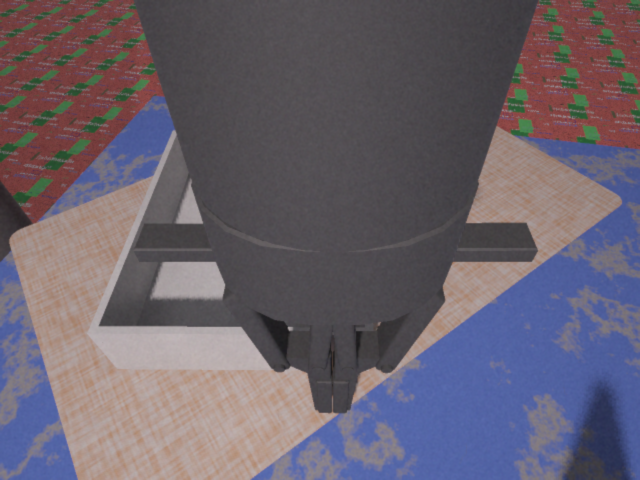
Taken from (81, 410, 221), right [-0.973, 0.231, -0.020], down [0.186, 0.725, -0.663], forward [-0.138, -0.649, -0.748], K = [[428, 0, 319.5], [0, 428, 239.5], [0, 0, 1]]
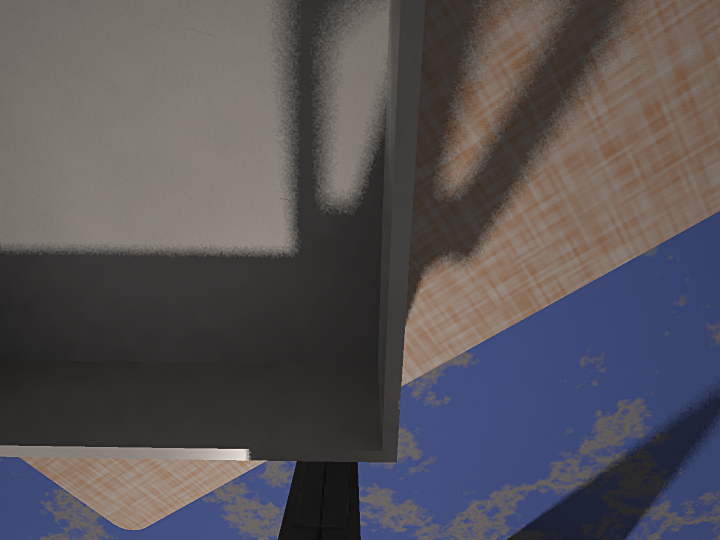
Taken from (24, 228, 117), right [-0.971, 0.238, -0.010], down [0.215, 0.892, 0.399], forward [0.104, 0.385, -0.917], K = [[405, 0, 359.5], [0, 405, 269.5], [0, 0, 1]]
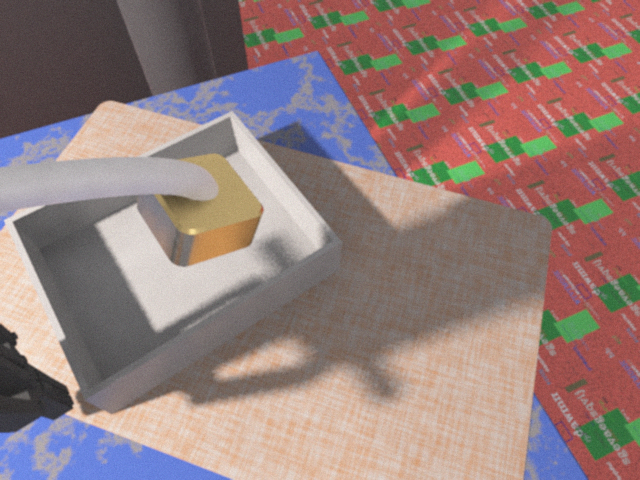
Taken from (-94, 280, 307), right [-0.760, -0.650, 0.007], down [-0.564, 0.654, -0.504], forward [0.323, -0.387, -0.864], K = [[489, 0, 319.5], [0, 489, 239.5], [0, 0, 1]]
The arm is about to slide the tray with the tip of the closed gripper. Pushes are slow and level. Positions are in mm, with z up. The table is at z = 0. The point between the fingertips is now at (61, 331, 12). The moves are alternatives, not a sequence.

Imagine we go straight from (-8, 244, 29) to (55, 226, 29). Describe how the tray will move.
It slides along with almost no turn.

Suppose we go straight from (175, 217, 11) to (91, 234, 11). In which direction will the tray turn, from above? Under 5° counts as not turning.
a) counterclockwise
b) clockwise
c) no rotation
a

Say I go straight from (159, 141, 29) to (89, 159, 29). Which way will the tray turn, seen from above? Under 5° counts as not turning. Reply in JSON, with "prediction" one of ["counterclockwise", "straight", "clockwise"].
{"prediction": "clockwise"}

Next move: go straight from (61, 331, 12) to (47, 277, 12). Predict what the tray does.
It slides, and turns counterclockwise by about 10° (seen from above).

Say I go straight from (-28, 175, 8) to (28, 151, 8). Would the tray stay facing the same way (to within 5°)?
No.

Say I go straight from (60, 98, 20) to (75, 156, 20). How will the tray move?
It slides along with almost no turn.

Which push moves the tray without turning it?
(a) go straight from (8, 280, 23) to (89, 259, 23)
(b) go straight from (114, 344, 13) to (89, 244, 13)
(b)

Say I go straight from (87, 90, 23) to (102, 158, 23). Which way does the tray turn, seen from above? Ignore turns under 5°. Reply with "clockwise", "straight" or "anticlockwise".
anticlockwise

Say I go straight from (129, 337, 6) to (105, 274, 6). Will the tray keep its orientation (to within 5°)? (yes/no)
yes

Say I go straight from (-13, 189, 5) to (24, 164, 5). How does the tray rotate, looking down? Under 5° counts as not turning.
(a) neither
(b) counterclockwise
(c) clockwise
b
